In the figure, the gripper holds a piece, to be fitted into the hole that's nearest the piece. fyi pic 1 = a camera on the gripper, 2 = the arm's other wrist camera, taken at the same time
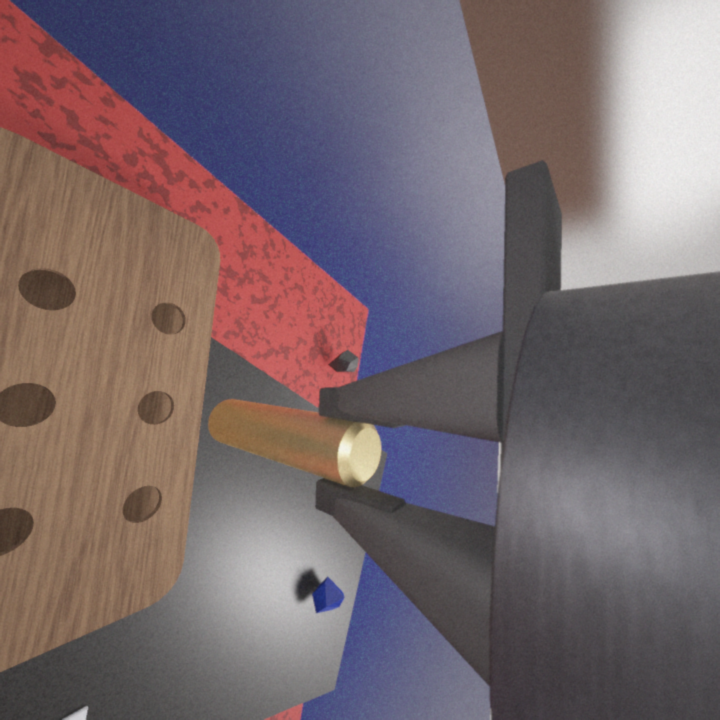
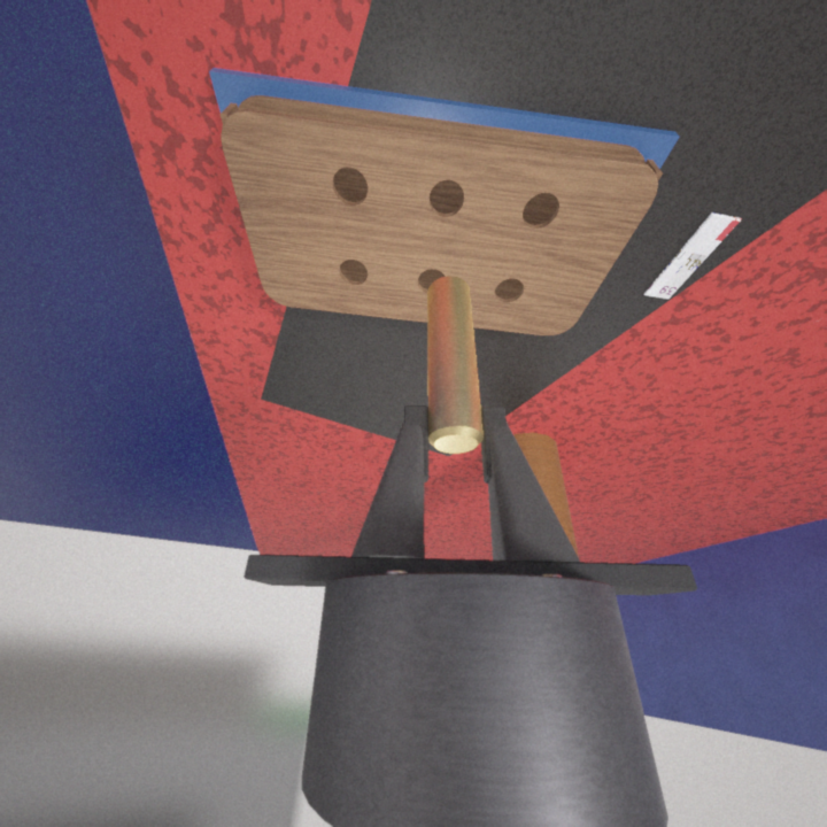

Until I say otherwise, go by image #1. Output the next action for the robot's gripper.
Tilt the piece's rear end 3 deg up in the image and 3 deg farther from the camera, pivoting on its tip. Shift the piece 0.15 cm up in the image and 0.24 cm farther from the camera. Then push it straight in.
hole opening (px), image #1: [156, 407]
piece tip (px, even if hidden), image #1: [227, 420]
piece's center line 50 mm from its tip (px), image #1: [310, 440]
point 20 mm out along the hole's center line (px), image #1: [174, 409]
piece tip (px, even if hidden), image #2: [448, 290]
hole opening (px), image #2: [446, 199]
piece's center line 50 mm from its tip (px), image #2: [453, 389]
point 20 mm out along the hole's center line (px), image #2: [446, 219]
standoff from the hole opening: 7.16 cm
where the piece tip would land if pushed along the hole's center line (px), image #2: [447, 204]
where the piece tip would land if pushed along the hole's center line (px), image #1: [151, 409]
